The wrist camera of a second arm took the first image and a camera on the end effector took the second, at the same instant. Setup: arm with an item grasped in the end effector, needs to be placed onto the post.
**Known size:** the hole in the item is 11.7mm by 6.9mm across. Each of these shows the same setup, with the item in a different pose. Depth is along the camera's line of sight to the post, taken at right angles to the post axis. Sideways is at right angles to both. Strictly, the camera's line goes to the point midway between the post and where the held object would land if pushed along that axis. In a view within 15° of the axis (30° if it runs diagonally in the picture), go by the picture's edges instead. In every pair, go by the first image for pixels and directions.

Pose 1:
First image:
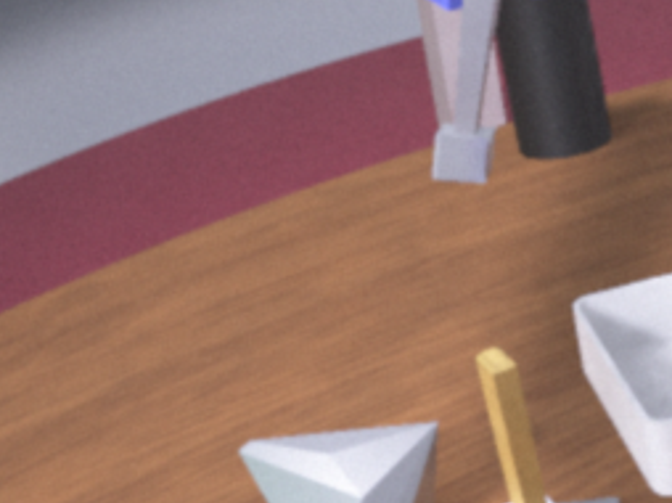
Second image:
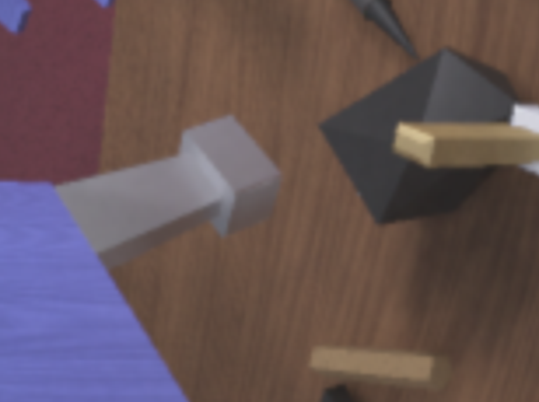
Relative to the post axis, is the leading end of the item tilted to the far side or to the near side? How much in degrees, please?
near side, 5.8 deg
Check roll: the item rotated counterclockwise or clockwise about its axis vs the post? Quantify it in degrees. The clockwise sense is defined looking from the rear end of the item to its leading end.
clockwise, 25.6 deg
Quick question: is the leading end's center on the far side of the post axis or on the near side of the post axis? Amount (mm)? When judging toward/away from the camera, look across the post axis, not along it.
far side, 4.5 mm
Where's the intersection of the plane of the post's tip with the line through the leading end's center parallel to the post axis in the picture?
(498, 346)

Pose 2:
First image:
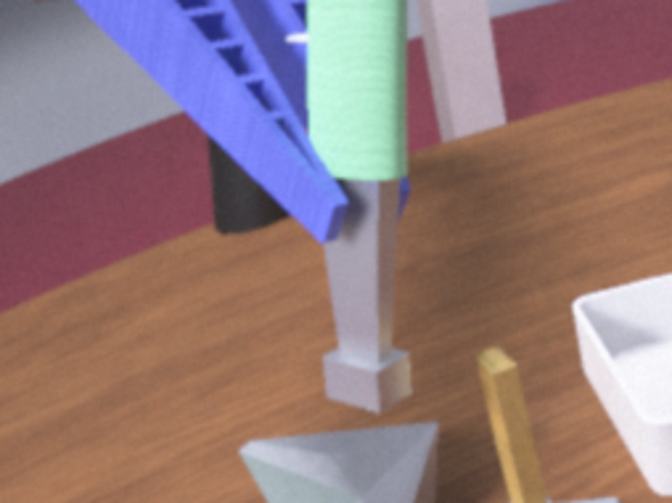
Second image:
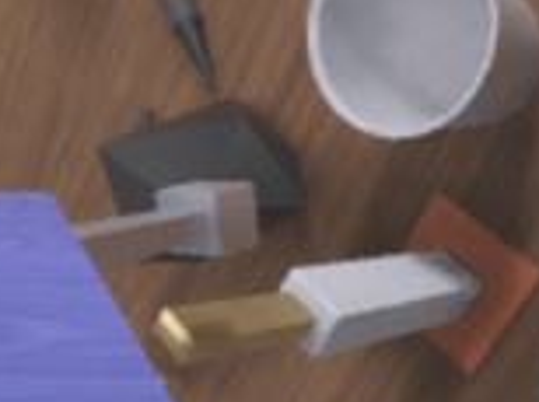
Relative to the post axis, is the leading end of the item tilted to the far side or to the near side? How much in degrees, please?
near side, 2.7 deg
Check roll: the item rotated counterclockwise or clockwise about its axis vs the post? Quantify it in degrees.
counterclockwise, 34.4 deg
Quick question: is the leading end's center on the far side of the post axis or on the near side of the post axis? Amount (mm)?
near side, 7.2 mm
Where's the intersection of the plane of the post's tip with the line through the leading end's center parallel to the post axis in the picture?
(371, 405)
